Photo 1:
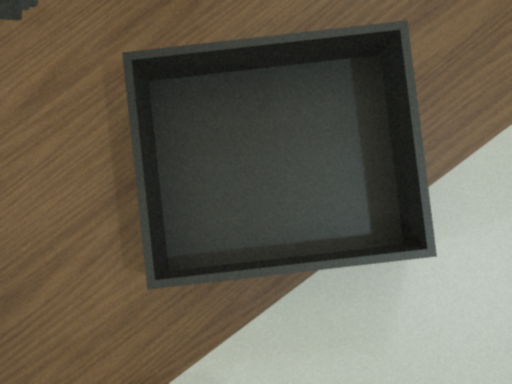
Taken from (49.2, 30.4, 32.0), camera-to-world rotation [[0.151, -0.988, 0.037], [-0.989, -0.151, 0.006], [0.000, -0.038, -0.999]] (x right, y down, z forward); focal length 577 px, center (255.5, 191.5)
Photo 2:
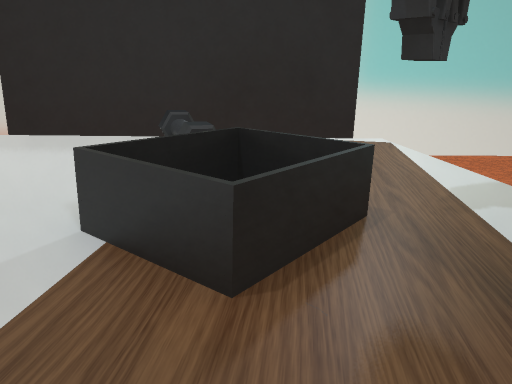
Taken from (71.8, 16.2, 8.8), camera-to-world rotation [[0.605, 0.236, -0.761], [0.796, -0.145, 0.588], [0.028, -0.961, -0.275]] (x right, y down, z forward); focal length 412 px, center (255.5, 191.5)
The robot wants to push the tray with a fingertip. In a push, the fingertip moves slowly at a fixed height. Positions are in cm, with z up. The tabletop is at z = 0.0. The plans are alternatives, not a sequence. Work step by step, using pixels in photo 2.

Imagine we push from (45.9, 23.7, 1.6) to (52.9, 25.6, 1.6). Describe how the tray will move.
Center of mass: (235, 196)
Path: (100, 188) to (177, 213)
Looking along the push, its line passes 4.2 cm right of the center of mass.
Pushing on the right turns it counterclockwise.
Answer: It slides, and turns counterclockwise by about 25° (seen from above).

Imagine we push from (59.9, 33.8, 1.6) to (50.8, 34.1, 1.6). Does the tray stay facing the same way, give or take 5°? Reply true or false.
Center of mass: (235, 196)
Path: (384, 222) to (275, 182)
Looking along the push, its line passes 4.2 cm right of the center of mass.
Pushing on the right turns it counterclockwise.
Answer: false

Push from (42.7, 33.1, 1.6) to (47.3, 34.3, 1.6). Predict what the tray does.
Center of mass: (235, 196)
Path: (203, 164) to (248, 173)
Looking along the push, its line passes 5.6 cm left of the center of mass.
Pushing on the left turns it clockwise.
Answer: It slides, and turns clockwise by about 15° (seen from above).
